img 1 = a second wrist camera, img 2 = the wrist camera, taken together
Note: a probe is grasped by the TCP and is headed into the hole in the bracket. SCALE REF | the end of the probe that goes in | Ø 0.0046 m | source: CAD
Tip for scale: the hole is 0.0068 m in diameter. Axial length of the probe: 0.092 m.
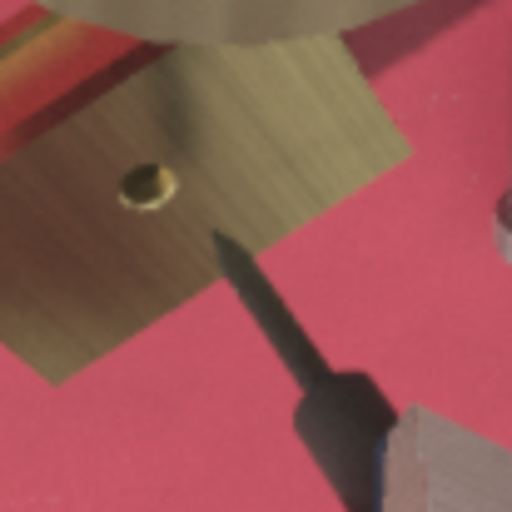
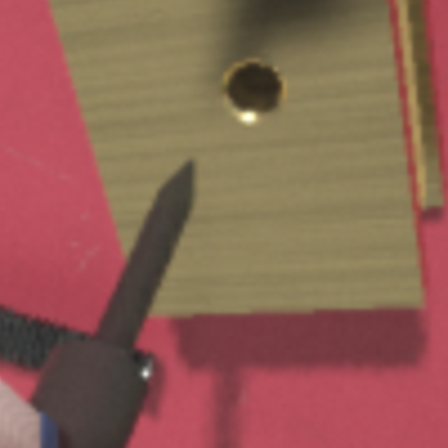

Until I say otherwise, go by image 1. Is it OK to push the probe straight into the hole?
Not yet. Swing the probe's back end 8° left and 2° to the near side, pivoting on its tip. Shift the probe 6 mm left and 5 mm to the near side. Then push it straight in.
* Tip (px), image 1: x=213, y=229
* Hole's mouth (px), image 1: x=147, y=187
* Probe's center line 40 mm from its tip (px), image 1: x=352, y=432
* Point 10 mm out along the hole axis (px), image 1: x=165, y=233
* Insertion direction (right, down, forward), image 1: [-0.37, -0.58, 0.73]
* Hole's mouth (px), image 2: x=253, y=92
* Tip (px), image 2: x=192, y=160
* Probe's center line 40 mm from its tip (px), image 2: x=84, y=410
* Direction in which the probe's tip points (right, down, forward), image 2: [0.34, -0.77, 0.54]
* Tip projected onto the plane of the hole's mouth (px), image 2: x=205, y=130
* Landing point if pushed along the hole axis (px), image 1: x=199, y=198
